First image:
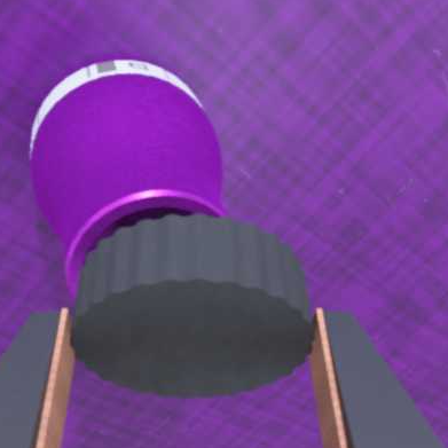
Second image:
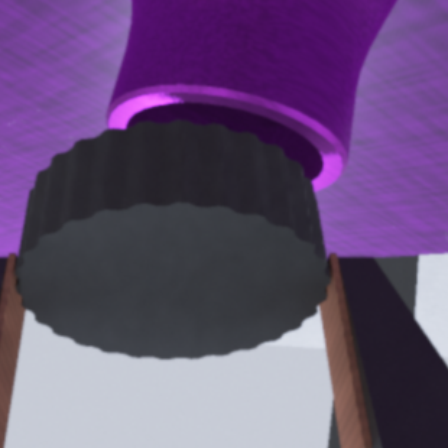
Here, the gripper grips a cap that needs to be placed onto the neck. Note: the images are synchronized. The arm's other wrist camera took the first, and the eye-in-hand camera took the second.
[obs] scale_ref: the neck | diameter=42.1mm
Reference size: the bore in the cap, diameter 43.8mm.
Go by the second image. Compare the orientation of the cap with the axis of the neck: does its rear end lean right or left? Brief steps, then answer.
Leading end at [172, 216]
10 mm back along its center line: [172, 268]
If it were straight, that would be at [158, 273]
The difference has a component of 12.3 px right
At about 6.19 px/mm, that's 12.3 / 6.19 = 2.0 mm
Its rear end leans asin(2.0 / 10) = 12° that way, so its leading end points left
Answer: right

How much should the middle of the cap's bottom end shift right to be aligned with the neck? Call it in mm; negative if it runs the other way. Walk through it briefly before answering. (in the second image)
Leading end at [172, 216], neck at [222, 151]
Gap along the axis ≈ 12.1 mm
Pushed straight on, it lands at [187, 151]
Its miss has a component of 34.0 px left
Scale that way ≈ 5.72 px/mm
Offset = 34.0 / 5.72 = 5.9 mm
Answer: 5.9

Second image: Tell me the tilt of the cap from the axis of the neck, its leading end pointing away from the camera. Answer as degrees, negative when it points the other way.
18

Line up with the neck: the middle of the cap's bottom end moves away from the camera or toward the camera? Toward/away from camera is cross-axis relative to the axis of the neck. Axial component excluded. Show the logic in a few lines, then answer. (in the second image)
The second image: leading end at [172, 216], neck at [222, 151]
The first image: leading end at [192, 286], neck at [155, 269]
Let g be the gap along the axis, d the offset away from the second image's camera, and s the offset to the right in the second image
s ≈ -6.0 mm
In the second image it looks 12.5 mm out along the axis: 0.92 g + 0.39 d + 0.01 s = 12.5
In the first image it looks 5.8 mm out along the axis: 0.62 g - 0.76 d - 0.17 s = 5.8
Solving: g = 12.1 mm, d = 3.6 mm
Answer: toward
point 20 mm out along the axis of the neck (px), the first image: [171, 327]
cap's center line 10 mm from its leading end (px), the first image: [192, 328]
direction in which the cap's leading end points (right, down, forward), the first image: [0.00, -0.72, 0.70]
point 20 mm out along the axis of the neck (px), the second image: [198, 264]
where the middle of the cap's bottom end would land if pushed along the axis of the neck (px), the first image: [180, 254]

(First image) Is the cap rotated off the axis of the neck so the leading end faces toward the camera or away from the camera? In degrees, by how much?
toward, 14°

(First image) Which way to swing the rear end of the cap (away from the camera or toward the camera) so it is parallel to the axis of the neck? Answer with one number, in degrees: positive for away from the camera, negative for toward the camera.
-14
